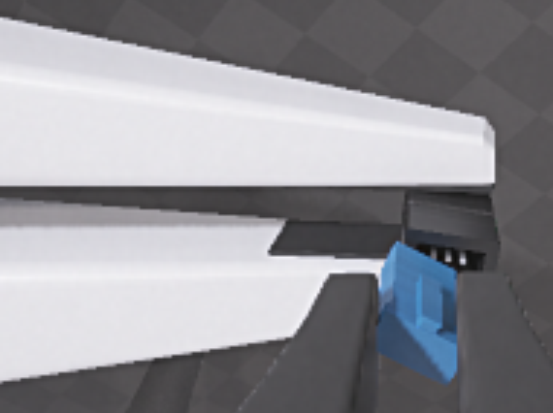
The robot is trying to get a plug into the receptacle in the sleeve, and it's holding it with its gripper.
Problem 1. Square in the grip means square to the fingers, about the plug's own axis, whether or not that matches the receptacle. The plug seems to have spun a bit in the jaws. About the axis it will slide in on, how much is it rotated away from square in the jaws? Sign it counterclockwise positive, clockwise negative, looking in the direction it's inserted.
-29°

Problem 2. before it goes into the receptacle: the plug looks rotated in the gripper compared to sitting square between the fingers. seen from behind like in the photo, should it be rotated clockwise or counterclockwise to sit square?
counterclockwise

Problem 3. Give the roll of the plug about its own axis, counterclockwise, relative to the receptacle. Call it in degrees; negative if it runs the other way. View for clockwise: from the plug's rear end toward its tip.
-19

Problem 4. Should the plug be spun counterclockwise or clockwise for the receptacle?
Counterclockwise

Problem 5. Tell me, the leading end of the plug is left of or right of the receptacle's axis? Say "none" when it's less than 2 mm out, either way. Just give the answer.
left

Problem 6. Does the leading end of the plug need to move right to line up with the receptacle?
yes

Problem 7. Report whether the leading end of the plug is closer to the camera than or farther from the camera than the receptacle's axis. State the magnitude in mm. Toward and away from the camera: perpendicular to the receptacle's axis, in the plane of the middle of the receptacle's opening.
0.1 mm closer

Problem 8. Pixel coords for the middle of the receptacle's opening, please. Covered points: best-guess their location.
(448, 264)

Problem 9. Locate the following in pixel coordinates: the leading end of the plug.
(418, 268)

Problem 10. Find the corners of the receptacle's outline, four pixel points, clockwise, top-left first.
(417, 242), (486, 252), (479, 286), (411, 275)

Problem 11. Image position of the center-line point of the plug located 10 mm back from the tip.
(417, 307)

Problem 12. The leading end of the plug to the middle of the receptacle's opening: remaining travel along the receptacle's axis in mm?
1.3 mm

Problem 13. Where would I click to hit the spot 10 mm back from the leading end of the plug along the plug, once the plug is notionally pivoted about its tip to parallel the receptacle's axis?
(417, 307)

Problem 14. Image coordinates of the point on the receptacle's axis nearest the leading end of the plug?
(448, 268)

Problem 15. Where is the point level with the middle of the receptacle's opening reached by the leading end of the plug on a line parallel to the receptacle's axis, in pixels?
(418, 264)

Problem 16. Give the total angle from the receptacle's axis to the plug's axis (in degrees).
0
